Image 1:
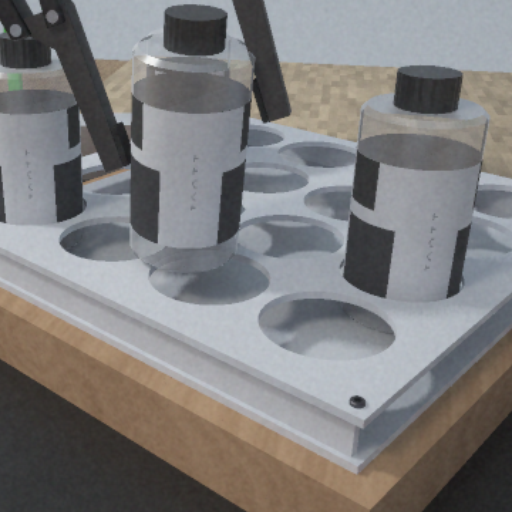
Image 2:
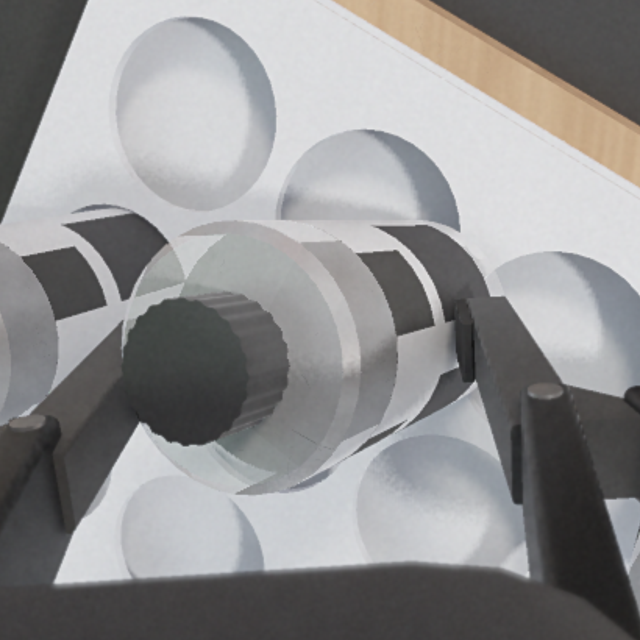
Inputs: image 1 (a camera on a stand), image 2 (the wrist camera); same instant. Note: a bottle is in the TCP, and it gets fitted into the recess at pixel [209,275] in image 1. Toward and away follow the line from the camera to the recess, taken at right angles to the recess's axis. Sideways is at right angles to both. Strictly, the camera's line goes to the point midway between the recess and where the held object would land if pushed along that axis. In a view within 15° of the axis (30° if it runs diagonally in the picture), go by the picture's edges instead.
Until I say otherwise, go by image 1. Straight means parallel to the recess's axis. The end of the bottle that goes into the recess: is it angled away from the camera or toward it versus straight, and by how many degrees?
Away from the camera, 6.0°
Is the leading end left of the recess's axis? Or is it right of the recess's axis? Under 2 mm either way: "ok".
Left
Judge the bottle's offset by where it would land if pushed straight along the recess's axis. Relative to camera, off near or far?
Far
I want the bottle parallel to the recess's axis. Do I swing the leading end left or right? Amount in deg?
Right, 2.1°
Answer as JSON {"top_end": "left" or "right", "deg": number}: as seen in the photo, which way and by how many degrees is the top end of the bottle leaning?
{"top_end": "right", "deg": 2.1}
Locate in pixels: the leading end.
(183, 246)
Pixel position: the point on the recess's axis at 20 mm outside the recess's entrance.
(210, 227)
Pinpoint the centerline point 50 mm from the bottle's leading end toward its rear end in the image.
(189, 131)
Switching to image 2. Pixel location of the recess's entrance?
(364, 230)
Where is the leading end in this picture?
(418, 314)
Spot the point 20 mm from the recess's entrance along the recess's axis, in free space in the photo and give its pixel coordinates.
(331, 240)
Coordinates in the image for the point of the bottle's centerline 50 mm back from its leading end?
(321, 338)
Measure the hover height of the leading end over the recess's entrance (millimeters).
2.4 mm
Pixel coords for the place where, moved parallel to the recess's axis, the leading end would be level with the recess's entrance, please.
(421, 312)
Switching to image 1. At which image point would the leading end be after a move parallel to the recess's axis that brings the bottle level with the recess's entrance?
(183, 252)
